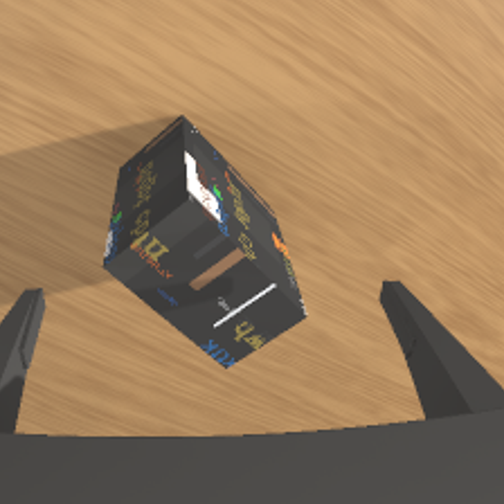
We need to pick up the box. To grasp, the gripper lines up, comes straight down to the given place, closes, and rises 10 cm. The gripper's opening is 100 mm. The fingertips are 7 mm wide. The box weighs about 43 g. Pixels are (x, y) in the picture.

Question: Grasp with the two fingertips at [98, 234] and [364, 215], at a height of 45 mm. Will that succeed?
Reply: Yes.
